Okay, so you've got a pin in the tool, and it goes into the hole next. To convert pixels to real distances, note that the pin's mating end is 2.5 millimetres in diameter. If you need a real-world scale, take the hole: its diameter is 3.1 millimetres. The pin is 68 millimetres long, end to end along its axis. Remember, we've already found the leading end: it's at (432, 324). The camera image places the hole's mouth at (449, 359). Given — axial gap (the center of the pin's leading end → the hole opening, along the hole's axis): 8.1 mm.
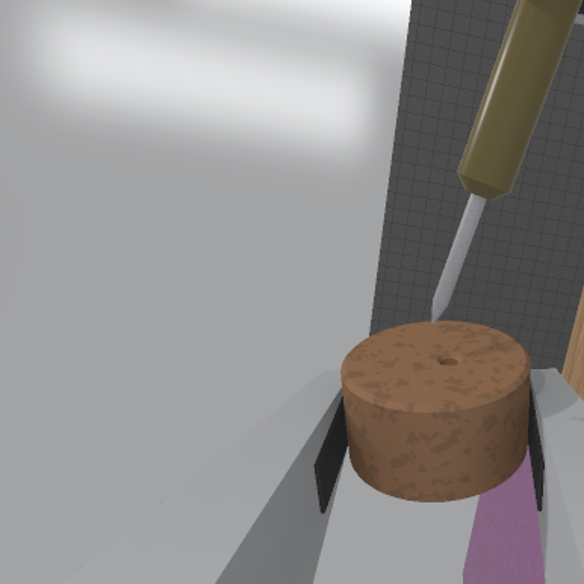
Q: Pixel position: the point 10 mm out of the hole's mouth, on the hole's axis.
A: (448, 304)

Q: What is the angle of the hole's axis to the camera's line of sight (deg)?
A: 62

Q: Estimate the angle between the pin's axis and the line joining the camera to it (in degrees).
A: 73

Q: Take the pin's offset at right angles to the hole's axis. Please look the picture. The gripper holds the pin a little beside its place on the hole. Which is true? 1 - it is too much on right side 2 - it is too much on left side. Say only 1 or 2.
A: 2

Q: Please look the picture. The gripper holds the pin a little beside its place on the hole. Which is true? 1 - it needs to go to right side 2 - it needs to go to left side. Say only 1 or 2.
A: 1

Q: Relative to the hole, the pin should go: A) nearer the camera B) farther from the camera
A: B

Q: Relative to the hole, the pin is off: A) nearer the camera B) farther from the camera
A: A

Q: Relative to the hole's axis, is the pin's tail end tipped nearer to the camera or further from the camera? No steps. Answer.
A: further

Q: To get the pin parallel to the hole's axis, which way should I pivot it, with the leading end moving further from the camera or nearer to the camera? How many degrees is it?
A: 6° further

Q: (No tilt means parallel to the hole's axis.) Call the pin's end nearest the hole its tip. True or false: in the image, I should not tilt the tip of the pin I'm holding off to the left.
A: True
